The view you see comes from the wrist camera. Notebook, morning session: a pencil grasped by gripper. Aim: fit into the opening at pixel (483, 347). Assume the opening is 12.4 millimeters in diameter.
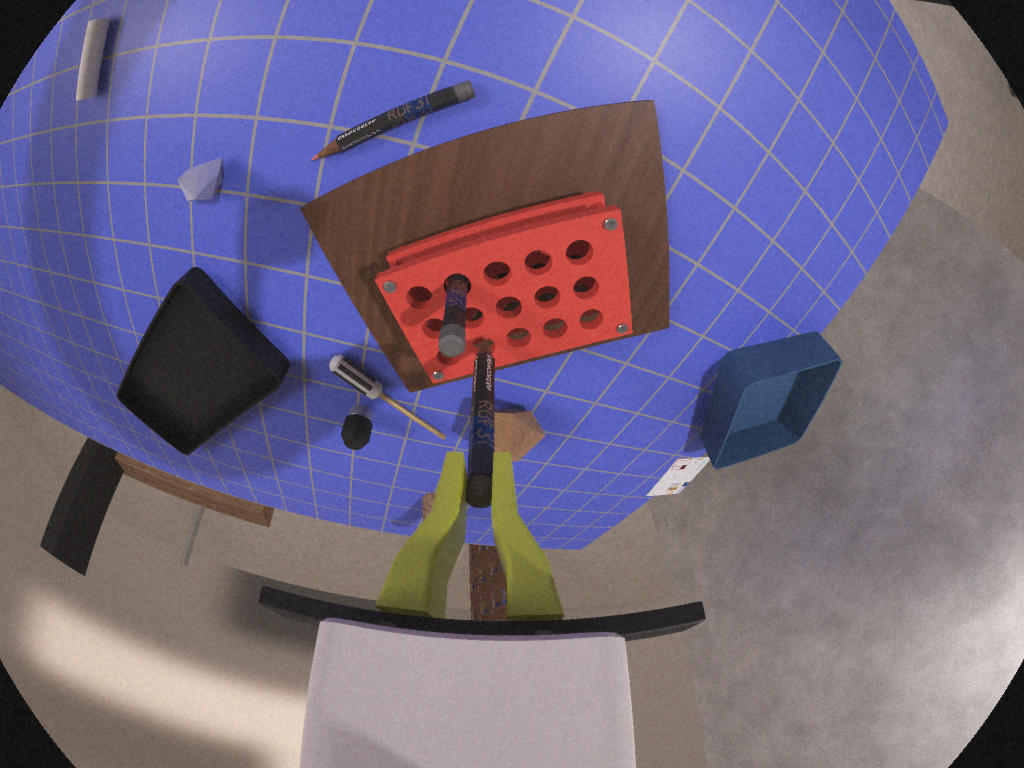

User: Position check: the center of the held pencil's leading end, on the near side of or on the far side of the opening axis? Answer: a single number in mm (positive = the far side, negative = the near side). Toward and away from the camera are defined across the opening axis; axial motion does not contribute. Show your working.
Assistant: Leading end at (485, 335), opening at (483, 347)
Gap along the axis ≈ 0.2 mm
Pushed straight in, it lands at (485, 335)
Its miss has a component of 11.7 px to the near side
Scale that way ≈ 1.59 px/mm
Offset = 11.7 / 1.59 = 7.4 mm
Final answer: -7.4
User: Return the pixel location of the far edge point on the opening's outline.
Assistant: (483, 356)
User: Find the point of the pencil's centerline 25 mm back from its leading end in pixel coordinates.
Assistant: (484, 370)
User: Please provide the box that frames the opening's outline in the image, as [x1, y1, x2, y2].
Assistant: [470, 337, 495, 356]
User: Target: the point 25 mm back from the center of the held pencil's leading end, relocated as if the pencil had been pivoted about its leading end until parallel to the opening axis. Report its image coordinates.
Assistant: (486, 369)
